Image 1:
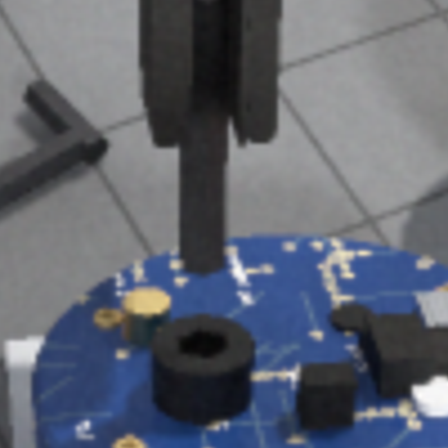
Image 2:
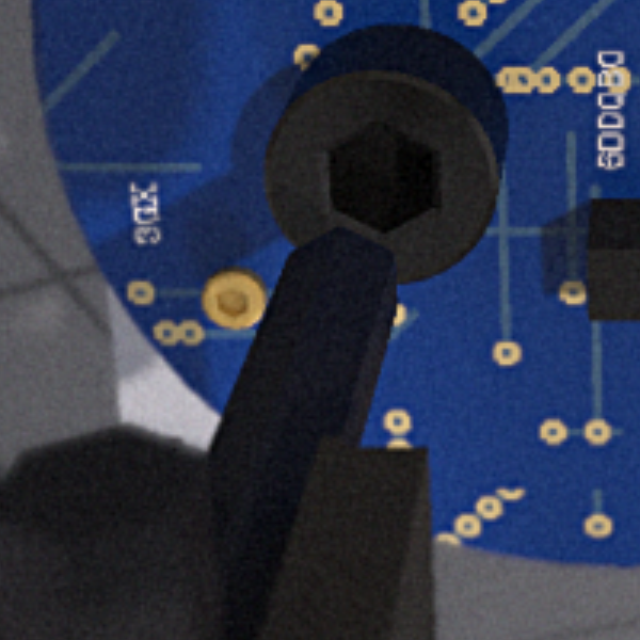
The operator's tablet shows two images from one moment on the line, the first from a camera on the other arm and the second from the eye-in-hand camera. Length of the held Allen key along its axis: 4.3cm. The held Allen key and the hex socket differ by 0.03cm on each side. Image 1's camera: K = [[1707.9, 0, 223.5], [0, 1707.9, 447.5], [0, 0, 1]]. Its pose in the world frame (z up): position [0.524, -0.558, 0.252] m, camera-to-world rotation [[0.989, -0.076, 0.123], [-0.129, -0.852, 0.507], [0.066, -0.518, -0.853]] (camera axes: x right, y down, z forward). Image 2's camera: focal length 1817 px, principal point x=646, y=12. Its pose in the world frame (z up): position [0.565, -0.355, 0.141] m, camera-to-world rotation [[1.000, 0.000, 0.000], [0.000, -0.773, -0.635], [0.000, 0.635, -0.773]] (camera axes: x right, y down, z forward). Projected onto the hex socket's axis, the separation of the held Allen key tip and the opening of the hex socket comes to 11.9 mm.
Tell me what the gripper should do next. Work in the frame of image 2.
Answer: It's lined up and straight, so slide it straight in.
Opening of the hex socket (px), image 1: x=202, y=341
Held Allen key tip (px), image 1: x=202, y=265
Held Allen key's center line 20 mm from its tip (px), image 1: x=203, y=124
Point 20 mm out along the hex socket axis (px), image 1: x=204, y=210
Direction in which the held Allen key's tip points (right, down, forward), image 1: [-0.02, 0.78, 0.62]
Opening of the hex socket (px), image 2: x=380, y=183
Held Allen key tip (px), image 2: x=345, y=276
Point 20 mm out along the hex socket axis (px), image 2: x=322, y=354
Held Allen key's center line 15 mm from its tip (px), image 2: x=291, y=432
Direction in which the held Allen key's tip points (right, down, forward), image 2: [0.00, -0.32, 0.95]
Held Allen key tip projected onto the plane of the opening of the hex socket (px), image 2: x=377, y=182
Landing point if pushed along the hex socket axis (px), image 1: x=201, y=341
